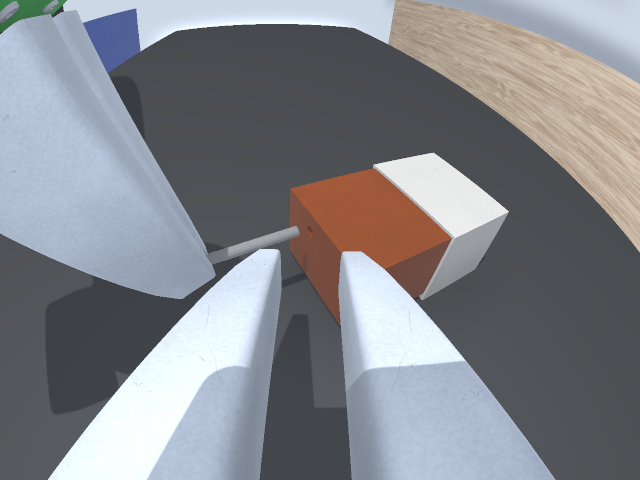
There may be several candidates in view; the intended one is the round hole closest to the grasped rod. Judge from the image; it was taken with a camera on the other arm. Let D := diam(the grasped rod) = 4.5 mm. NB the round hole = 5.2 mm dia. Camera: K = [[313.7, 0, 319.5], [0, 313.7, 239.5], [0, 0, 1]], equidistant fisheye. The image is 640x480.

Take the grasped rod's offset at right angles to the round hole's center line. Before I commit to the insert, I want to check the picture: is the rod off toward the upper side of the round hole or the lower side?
It's off toward the upper side in the picture.
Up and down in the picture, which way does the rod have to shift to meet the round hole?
Down
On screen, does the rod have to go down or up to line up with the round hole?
Down
